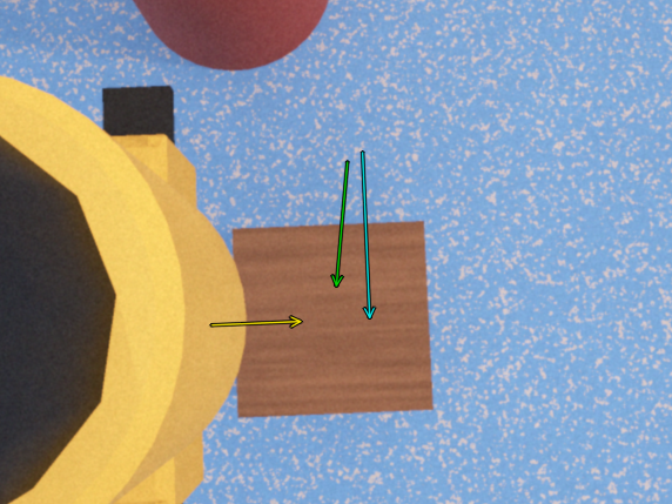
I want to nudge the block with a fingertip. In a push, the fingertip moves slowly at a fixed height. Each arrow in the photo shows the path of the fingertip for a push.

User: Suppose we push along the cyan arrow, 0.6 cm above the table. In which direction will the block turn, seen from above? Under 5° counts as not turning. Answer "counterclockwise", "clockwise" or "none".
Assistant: clockwise
